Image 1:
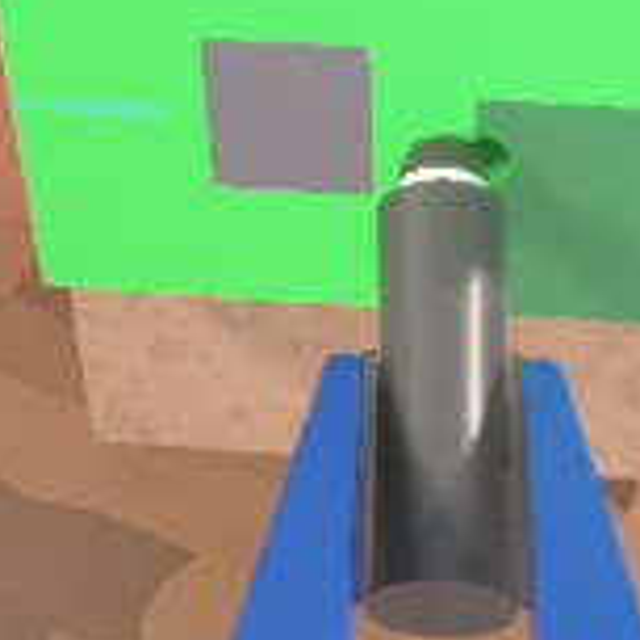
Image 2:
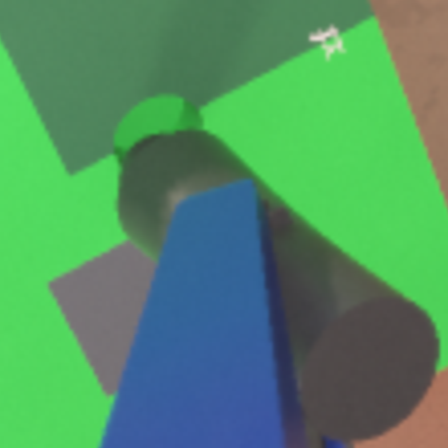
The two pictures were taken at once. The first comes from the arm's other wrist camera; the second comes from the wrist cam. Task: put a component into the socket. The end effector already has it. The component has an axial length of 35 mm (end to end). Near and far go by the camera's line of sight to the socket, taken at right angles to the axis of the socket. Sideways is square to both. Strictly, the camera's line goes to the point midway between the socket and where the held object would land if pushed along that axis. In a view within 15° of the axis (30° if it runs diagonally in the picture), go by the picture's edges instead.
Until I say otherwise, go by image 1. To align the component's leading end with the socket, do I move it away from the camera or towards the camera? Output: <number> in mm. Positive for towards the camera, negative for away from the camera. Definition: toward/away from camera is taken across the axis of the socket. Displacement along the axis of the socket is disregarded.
-1.6
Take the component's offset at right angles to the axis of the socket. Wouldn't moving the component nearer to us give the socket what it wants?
No
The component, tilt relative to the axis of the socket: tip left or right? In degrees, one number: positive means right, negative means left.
-3
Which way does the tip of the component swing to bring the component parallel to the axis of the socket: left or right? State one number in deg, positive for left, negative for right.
-3
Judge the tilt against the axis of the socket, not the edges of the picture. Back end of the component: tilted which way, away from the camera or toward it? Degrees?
Away from the camera, 8°
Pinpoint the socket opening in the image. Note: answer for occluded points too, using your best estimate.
(464, 161)
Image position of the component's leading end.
(443, 153)
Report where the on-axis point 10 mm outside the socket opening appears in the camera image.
(458, 267)
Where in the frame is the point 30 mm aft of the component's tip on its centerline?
(441, 535)
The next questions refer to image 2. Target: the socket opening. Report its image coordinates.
(159, 138)
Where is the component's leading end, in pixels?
(151, 166)
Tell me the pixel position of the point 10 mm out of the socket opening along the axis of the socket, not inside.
(200, 200)
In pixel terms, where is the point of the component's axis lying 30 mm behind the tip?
(334, 336)
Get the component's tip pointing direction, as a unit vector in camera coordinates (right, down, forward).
[-0.47, -0.30, 0.83]
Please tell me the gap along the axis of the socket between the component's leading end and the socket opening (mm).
0.6 mm
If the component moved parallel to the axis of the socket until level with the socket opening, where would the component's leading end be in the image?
(149, 163)
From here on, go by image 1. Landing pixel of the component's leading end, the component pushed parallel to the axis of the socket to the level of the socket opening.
(443, 147)
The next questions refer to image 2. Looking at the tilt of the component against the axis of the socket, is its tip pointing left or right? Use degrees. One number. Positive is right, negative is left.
-8
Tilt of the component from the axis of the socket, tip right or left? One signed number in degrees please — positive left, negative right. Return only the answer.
+8
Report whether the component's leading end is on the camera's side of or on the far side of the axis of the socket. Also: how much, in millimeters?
far side, 1.5 mm
